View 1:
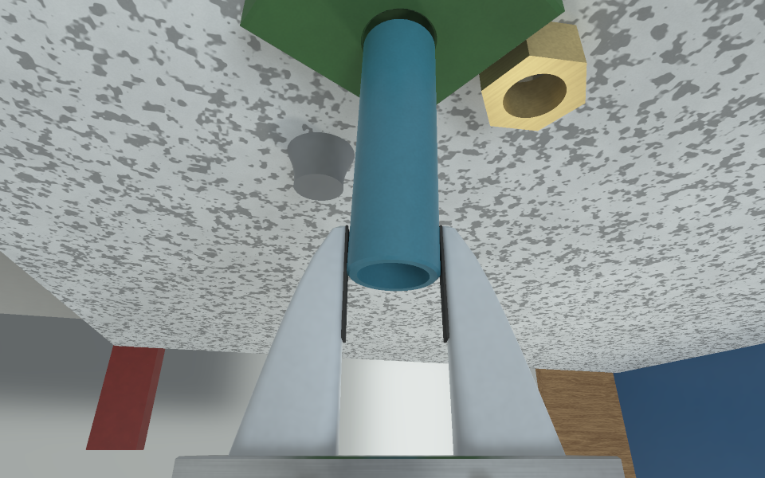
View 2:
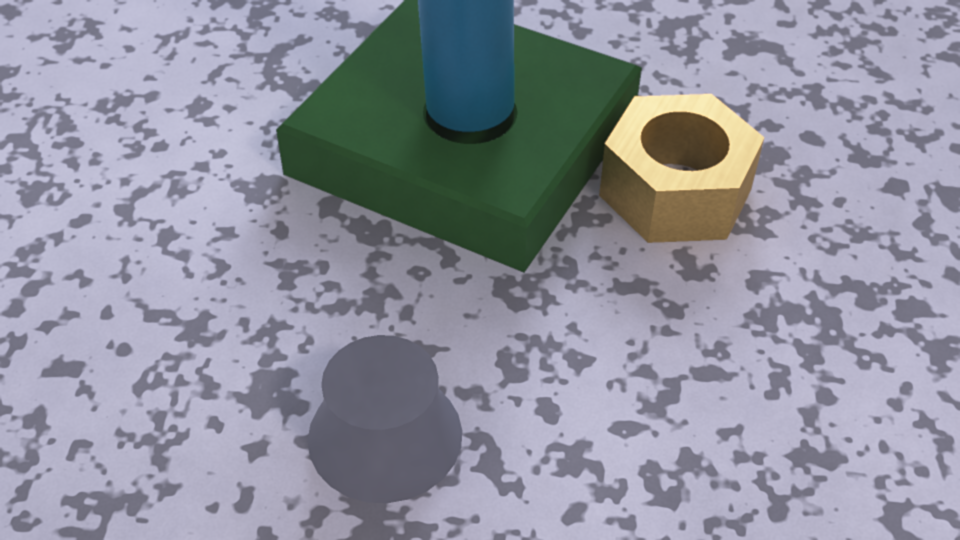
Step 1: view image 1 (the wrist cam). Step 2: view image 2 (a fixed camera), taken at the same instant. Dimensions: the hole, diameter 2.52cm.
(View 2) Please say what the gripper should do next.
It's lined up and straight, so slide it straight in.

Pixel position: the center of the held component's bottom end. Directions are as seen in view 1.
(399, 50)

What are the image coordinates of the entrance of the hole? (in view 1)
(398, 42)

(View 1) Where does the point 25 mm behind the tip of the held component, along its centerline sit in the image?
(397, 105)

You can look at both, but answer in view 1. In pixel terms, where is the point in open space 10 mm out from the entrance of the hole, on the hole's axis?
(399, 63)

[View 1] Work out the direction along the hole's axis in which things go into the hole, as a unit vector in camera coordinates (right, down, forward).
[0.00, -0.90, 0.43]

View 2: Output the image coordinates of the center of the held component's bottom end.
(470, 101)

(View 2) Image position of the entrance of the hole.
(470, 112)

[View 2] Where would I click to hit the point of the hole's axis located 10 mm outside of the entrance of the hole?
(470, 84)

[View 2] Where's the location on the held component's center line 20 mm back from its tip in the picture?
(467, 44)

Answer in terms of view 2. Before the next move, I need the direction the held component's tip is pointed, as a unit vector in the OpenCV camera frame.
[0.03, 0.66, 0.75]

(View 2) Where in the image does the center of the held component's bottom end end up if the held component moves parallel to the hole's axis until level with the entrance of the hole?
(470, 112)

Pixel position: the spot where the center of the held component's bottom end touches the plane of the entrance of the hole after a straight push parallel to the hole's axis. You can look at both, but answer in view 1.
(398, 42)
